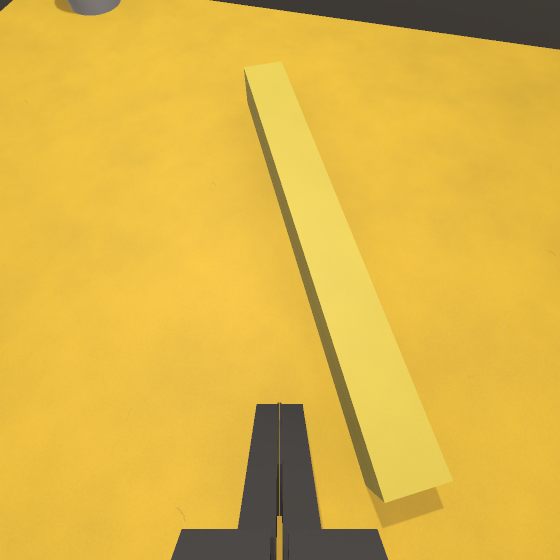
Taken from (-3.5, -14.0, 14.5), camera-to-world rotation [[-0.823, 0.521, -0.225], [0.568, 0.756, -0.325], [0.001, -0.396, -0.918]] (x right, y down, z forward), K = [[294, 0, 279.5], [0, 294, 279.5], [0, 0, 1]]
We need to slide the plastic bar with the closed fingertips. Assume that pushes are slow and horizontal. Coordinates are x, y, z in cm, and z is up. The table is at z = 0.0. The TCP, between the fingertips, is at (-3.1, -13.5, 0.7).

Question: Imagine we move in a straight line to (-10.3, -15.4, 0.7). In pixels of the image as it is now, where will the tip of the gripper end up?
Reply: (375, 295)

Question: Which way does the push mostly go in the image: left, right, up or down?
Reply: up

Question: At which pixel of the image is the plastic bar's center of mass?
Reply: (313, 224)

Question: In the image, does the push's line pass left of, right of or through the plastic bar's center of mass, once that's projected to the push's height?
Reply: Right of it

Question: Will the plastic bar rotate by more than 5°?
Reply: Yes

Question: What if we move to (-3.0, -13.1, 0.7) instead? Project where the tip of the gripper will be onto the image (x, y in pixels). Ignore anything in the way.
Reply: (283, 432)
